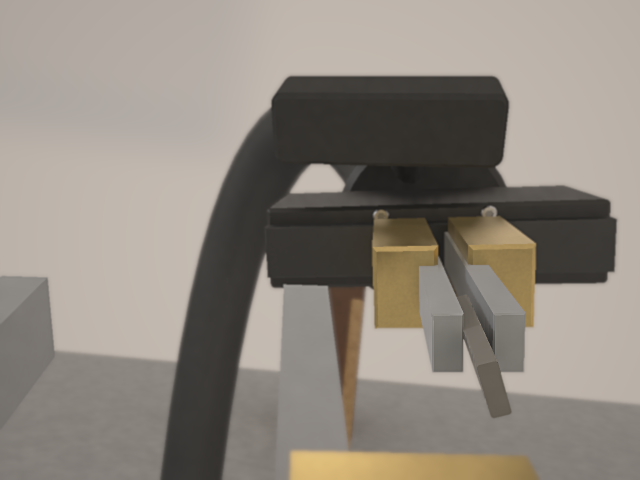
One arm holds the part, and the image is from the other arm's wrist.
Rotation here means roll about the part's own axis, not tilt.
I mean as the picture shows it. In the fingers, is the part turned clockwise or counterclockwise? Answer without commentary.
Counterclockwise

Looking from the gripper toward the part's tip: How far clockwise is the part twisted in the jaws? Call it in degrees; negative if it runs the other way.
15
